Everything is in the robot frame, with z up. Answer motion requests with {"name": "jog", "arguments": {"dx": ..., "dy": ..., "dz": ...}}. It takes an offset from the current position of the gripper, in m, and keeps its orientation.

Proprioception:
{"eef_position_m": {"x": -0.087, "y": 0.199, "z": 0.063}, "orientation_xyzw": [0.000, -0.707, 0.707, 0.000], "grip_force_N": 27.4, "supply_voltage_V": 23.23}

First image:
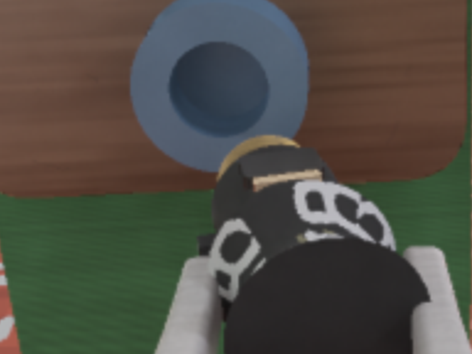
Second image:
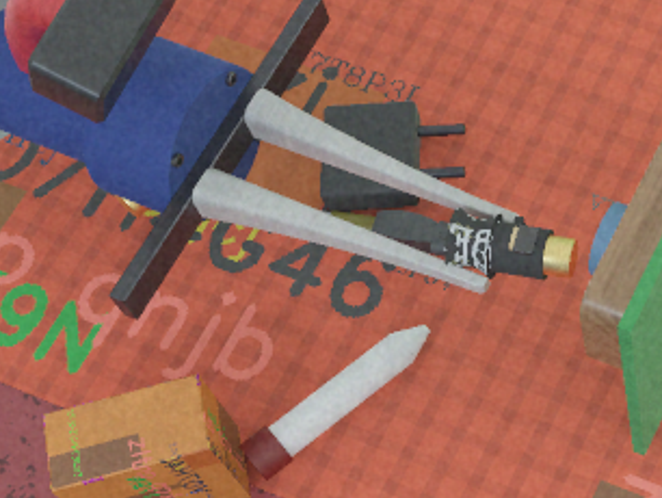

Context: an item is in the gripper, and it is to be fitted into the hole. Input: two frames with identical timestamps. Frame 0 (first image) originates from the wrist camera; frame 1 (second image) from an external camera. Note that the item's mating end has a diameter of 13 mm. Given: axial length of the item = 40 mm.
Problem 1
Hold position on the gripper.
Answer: {"name": "jog", "arguments": {"dx": 0.000, "dy": 0.000, "dz": 0.000}}
